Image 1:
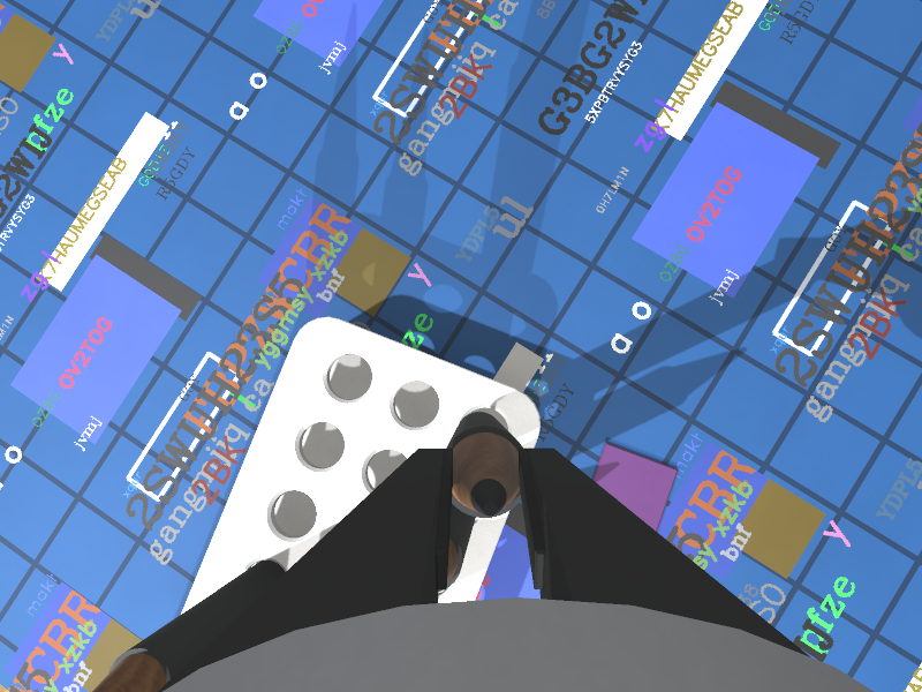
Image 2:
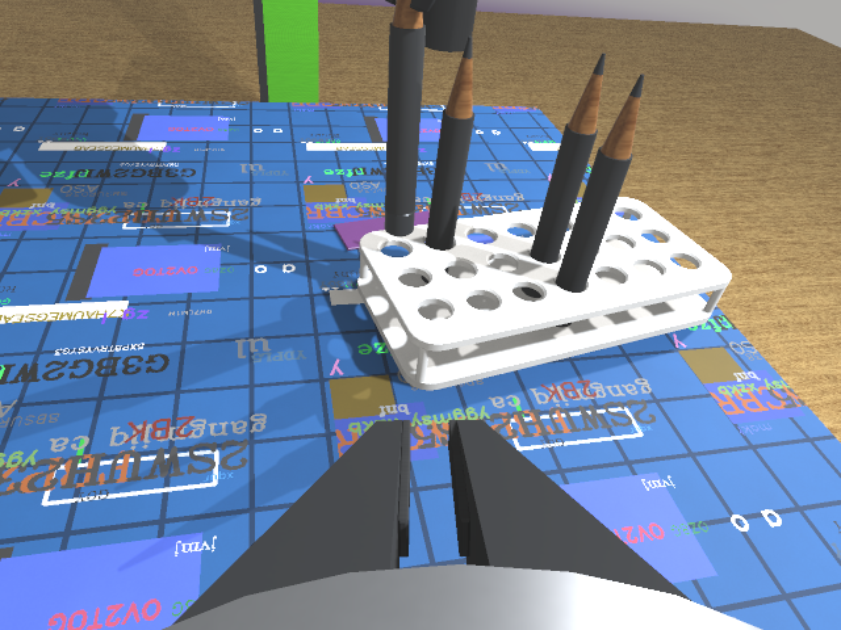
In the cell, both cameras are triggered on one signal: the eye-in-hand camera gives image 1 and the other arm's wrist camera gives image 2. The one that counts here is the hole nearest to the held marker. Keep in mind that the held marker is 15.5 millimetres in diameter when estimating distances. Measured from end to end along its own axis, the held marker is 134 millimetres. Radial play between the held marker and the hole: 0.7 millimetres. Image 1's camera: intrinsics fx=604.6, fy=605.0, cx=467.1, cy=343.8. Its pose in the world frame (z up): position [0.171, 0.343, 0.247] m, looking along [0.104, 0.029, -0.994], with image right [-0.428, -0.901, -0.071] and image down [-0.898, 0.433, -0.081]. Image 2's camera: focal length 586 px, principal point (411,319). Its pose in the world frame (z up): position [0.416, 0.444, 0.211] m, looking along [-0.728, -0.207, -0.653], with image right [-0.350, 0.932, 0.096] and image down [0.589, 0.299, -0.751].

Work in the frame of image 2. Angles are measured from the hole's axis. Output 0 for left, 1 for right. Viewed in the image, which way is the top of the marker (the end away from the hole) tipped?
0

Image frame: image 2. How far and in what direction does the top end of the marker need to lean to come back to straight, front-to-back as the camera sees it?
2° toward the camera

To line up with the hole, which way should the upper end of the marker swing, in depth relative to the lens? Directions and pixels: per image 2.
Toward the lens

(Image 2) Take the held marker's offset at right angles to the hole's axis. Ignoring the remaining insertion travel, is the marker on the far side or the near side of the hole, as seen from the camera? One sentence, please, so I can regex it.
It is on the near side.

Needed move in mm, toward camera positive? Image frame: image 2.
-0.8 mm

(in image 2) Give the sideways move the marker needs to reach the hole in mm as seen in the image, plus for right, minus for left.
-1.0 mm
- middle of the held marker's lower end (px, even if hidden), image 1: (479,434)
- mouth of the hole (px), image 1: (484,431)
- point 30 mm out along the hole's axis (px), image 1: (480,438)
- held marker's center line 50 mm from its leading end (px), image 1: (481,447)
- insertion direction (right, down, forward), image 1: [0.07, 0.08, 0.99]
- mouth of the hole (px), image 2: (395,247)
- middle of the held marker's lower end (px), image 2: (399,230)
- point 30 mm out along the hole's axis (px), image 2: (400,198)
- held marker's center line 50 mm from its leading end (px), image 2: (403,138)
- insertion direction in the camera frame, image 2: [-0.10, 0.75, 0.65]
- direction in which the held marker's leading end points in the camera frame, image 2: [-0.05, 0.78, 0.62]
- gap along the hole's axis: 0.0116 m
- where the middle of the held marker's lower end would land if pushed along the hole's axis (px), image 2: (397,248)
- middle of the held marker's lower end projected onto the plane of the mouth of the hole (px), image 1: (481,432)

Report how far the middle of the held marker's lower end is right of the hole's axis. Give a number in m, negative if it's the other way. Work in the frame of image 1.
-0.0013

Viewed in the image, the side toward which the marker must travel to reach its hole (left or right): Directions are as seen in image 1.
Right
